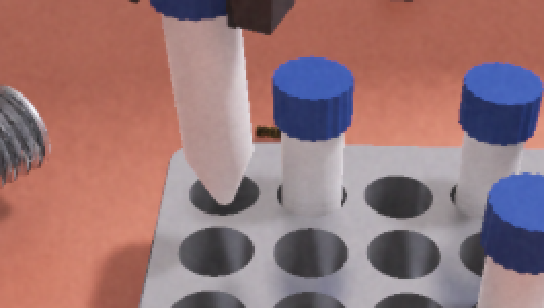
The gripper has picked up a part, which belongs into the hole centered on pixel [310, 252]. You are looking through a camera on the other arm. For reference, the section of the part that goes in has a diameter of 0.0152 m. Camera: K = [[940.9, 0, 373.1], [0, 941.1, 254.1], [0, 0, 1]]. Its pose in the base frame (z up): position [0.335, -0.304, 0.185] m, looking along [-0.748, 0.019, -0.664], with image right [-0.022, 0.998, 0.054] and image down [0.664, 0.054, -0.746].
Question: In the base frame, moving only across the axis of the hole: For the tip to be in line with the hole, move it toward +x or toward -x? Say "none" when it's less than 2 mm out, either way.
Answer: none
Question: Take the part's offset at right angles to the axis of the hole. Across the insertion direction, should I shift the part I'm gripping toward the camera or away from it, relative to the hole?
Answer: I should shift it toward the camera.
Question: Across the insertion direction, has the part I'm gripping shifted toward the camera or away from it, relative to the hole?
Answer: It has shifted away from the camera.
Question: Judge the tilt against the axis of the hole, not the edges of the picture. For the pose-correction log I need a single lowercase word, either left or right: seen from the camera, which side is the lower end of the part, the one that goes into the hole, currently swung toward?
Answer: right
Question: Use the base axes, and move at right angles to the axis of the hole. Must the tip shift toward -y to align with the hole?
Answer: No
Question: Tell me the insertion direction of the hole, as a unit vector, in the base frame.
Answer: [0.00, 0.00, -1.00]
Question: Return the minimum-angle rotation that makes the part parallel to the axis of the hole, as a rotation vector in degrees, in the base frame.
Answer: [-3, -1, 0]
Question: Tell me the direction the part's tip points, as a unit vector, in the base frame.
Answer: [-0.02, 0.04, -1.00]
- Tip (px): x=224, y=199
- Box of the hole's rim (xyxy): [273, 228, 347, 277]
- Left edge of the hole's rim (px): x=273, y=253
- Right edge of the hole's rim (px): x=348, y=251
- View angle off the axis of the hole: 48 degrees
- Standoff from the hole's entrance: 13.8 mm
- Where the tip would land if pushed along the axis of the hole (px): x=227, y=245
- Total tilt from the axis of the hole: 3 degrees
